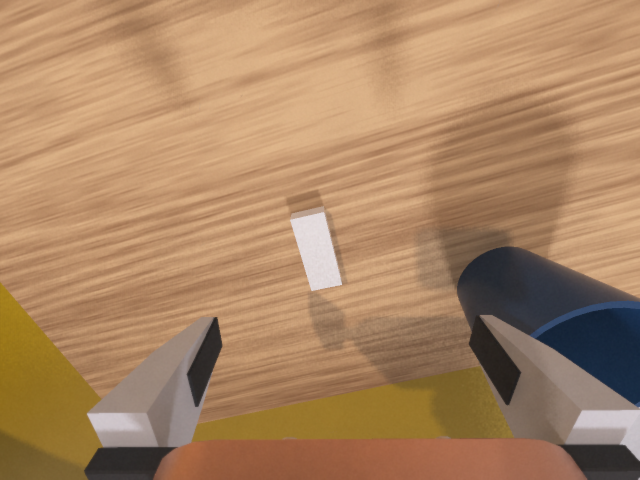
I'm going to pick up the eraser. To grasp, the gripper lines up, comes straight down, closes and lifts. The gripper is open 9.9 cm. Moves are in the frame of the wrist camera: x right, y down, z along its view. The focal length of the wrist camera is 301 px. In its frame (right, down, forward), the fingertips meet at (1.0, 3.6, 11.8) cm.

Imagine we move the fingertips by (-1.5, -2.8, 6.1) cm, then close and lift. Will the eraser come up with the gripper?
No

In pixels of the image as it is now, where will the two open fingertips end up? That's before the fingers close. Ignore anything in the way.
(229, 253) and (395, 252)

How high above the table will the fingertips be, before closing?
1.8 cm

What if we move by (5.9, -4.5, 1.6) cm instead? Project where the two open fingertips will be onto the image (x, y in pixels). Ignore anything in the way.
(364, 218) and (586, 217)

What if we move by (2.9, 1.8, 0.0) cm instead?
(293, 377) and (544, 375)

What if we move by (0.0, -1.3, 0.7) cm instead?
(226, 293) and (462, 292)

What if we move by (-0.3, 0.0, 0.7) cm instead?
(219, 326) and (457, 325)
